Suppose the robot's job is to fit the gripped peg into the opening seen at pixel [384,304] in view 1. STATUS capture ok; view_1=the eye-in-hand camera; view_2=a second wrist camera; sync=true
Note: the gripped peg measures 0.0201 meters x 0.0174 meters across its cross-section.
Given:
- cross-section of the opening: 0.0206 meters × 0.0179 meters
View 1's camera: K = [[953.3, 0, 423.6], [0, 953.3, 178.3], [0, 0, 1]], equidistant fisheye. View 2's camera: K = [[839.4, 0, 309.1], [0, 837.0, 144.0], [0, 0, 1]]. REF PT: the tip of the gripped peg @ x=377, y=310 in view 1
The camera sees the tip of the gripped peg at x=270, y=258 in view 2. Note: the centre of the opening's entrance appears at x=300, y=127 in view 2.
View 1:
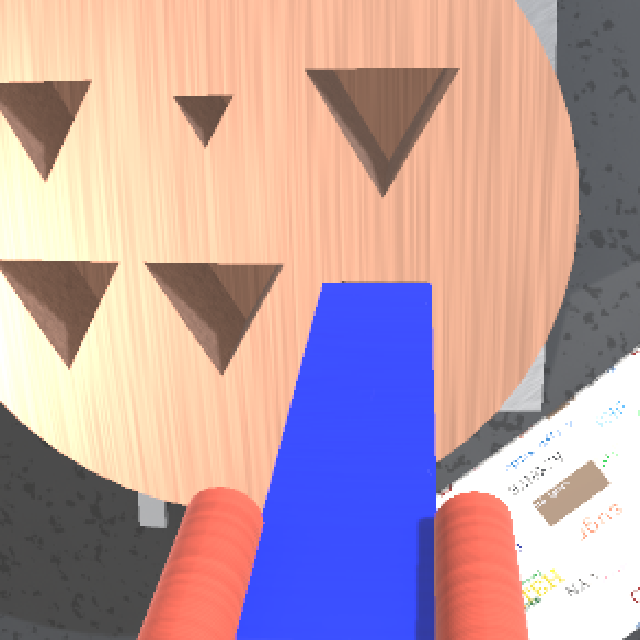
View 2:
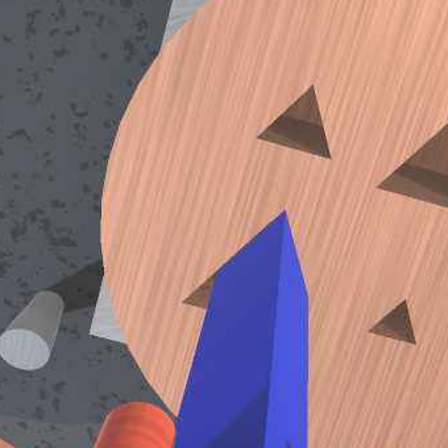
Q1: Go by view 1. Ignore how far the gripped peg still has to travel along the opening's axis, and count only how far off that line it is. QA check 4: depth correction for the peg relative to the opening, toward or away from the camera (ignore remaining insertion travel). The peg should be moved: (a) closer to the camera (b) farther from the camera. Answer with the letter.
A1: b
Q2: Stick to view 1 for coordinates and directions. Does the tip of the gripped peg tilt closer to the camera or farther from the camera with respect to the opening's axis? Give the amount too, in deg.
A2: 0°
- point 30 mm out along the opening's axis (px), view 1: x=378, y=358
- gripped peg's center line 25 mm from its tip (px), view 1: x=370, y=369
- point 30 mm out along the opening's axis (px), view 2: x=298, y=158
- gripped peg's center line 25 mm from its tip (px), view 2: x=264, y=309
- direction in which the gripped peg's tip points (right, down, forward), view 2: [0.00, -0.25, 0.97]
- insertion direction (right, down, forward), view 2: [0.00, -0.25, 0.97]
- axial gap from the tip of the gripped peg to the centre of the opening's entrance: 46.9 mm
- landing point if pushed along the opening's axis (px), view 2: x=278, y=190
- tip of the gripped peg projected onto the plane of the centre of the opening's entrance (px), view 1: x=386, y=232
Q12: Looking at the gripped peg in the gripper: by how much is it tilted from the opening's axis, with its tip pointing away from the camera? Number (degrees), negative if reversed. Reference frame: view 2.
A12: 0
